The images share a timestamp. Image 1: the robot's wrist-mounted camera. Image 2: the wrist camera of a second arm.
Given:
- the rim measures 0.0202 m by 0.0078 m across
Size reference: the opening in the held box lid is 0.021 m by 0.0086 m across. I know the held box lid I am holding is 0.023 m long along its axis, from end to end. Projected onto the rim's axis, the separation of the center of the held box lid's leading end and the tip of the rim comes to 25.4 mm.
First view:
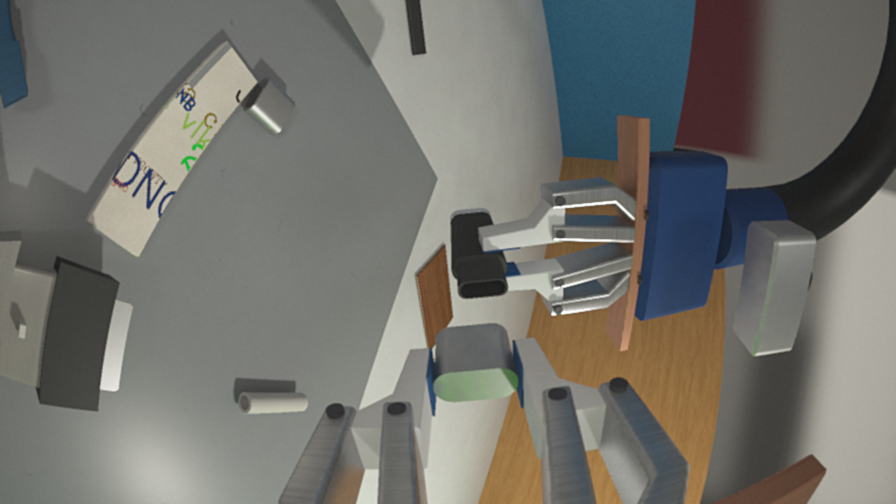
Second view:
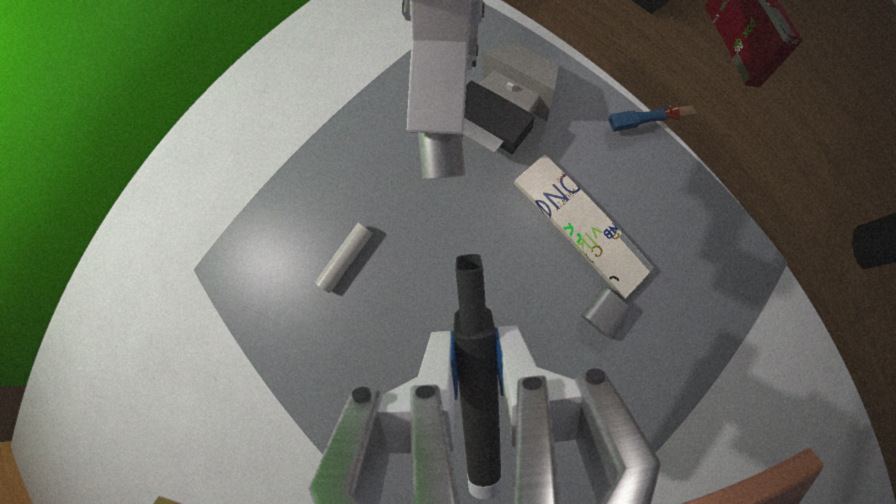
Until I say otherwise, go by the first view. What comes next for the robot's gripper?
Shift the held box lid 6.4 mm right and 4.6 mm to the near side. Then slide it straight on.
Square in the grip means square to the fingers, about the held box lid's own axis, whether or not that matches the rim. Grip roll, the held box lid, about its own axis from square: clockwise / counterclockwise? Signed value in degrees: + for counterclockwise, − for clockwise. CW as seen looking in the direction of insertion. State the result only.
0.0
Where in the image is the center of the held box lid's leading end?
[471, 339]
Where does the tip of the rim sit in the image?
[483, 289]
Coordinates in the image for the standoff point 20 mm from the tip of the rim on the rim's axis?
[487, 316]
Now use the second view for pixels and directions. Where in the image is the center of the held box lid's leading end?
[445, 177]
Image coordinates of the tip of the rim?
[468, 262]
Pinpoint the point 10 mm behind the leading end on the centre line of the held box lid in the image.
[442, 144]
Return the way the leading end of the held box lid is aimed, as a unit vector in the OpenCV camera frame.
[0.09, 0.97, 0.22]
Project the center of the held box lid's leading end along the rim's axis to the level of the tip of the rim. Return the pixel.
[452, 258]
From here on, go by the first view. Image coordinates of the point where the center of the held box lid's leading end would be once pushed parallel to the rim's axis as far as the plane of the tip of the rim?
[468, 301]
